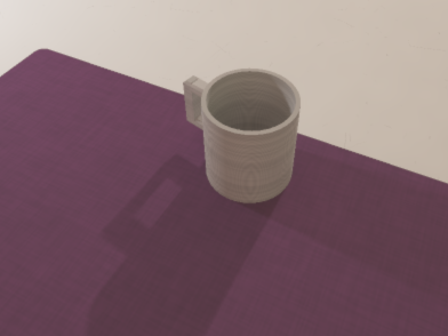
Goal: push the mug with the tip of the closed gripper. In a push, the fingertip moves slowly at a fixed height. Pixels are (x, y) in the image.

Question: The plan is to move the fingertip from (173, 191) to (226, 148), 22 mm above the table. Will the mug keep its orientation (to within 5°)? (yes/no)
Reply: no
